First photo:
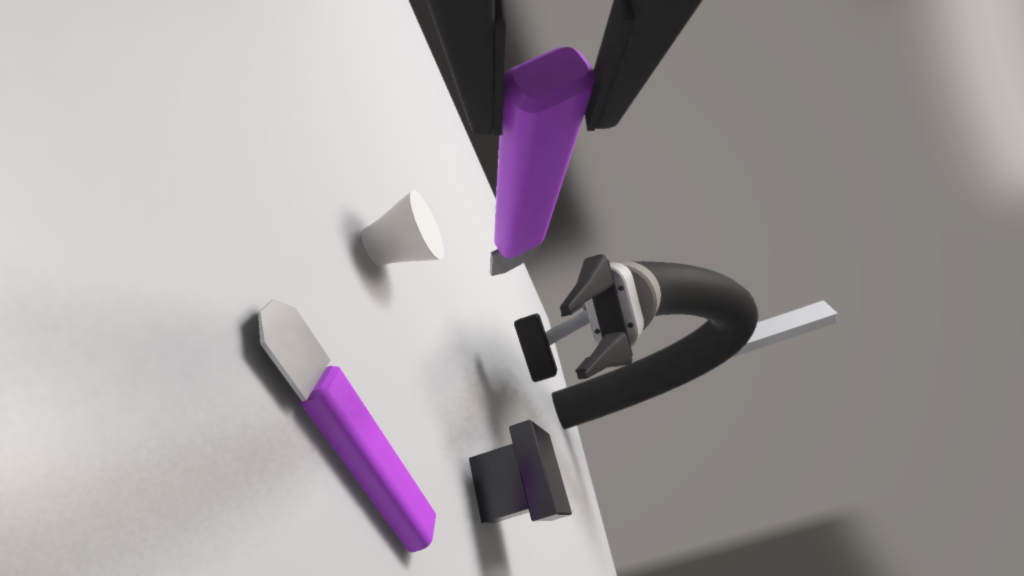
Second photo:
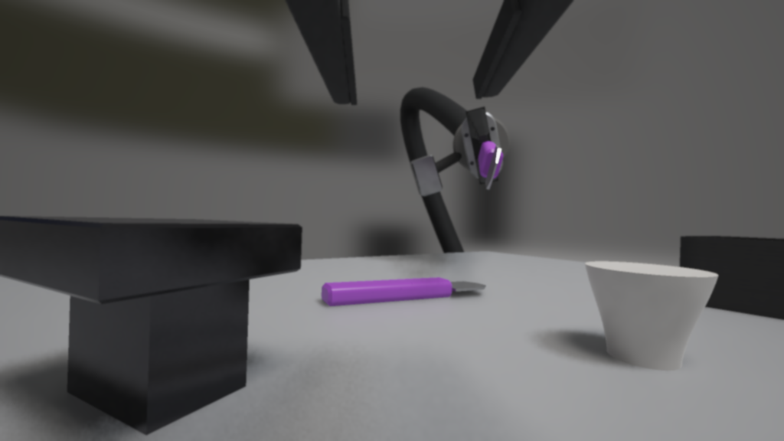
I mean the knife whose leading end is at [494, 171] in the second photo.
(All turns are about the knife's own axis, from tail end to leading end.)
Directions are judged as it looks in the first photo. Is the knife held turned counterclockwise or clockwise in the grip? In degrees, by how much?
26° counterclockwise
